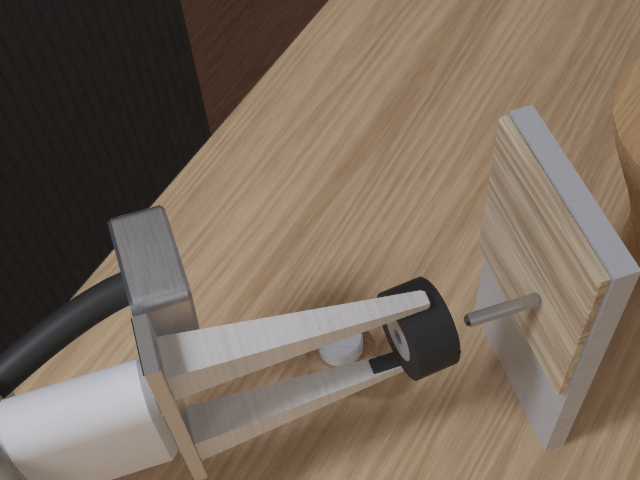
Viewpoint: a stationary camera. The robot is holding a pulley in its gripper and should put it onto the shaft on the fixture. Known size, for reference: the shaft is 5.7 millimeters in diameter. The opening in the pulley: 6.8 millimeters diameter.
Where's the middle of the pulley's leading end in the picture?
(438, 319)

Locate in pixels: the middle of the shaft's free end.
(465, 321)

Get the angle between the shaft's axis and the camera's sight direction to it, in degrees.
75 degrees

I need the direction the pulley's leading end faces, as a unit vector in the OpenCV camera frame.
[0.91, -0.35, 0.20]

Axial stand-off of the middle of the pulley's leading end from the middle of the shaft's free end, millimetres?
9.3 mm

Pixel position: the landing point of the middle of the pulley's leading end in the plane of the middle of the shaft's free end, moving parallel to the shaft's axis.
(460, 312)

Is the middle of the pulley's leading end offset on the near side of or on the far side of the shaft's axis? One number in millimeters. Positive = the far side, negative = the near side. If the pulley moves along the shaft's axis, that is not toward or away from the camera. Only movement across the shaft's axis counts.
3.6

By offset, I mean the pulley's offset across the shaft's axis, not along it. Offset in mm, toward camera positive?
-3.6 mm

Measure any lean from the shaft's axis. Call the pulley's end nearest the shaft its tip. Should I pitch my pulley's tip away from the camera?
No.

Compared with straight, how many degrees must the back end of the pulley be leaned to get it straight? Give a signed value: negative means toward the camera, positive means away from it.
+3°

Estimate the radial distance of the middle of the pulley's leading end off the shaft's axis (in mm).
5.4 mm
